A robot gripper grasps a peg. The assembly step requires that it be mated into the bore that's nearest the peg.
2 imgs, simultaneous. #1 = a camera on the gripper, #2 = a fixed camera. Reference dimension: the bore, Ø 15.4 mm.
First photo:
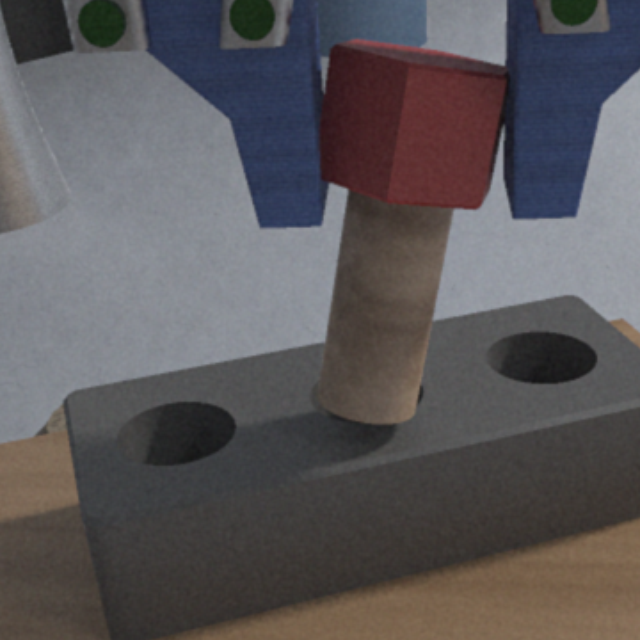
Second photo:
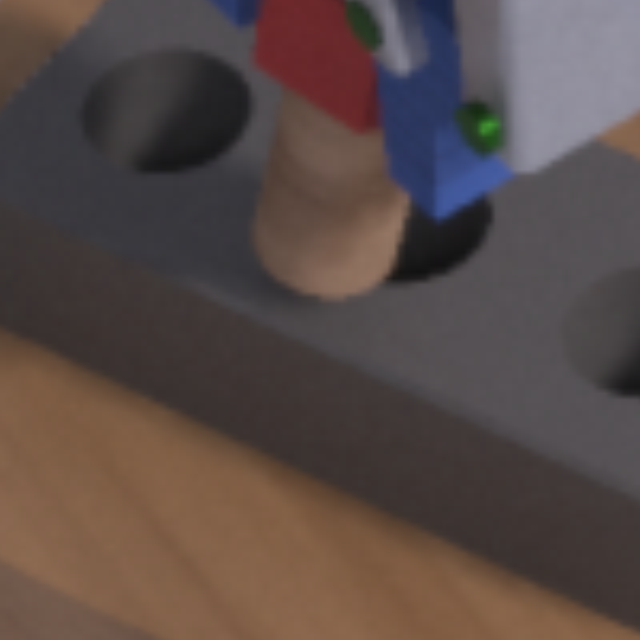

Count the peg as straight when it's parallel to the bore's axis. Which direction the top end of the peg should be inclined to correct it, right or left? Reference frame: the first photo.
It should be inclined to the left.

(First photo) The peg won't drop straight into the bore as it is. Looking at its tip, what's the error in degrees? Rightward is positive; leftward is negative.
-12°

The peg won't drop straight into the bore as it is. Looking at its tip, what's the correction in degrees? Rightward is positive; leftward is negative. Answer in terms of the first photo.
+12°

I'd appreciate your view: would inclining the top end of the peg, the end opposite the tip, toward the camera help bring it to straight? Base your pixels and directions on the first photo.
Yes

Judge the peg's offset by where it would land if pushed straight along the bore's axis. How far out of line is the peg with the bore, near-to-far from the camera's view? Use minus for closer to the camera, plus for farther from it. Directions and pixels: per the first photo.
-8.4 mm

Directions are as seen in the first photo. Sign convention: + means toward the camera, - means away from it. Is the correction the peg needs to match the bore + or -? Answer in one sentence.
The correction is -.

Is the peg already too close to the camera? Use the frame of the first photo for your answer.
Yes
